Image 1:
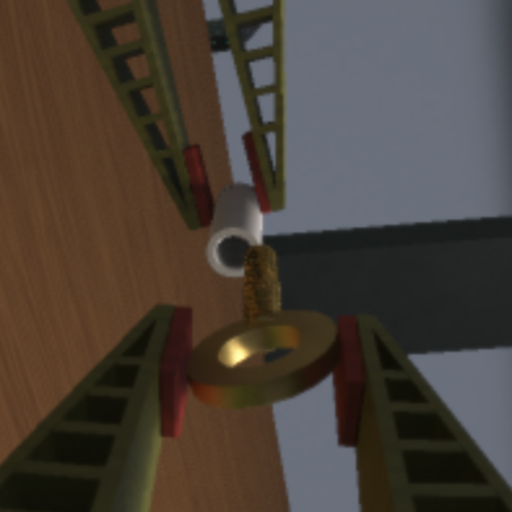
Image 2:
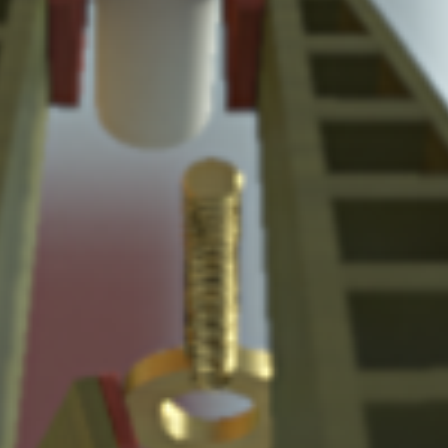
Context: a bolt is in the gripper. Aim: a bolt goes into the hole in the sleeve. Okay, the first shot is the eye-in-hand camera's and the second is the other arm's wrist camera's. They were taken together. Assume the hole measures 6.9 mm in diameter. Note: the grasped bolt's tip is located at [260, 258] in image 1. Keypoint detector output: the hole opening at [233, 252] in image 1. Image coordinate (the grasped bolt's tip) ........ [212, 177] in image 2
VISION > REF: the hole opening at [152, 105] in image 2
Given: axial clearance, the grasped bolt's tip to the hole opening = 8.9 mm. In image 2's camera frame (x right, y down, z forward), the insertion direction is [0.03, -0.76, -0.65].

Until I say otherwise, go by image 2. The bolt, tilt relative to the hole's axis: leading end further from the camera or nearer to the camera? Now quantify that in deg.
4 degrees further

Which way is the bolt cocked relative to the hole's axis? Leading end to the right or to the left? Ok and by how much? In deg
3 degrees left

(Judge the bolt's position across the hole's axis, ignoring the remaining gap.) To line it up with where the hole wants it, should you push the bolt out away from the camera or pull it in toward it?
Push out
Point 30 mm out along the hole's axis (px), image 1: [224, 327]
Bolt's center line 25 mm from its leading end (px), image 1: [261, 311]
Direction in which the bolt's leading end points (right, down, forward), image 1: [-0.02, -0.37, 0.93]
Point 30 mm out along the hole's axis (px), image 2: [147, 282]
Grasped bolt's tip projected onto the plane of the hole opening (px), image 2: [216, 119]
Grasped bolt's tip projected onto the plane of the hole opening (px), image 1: [261, 239]
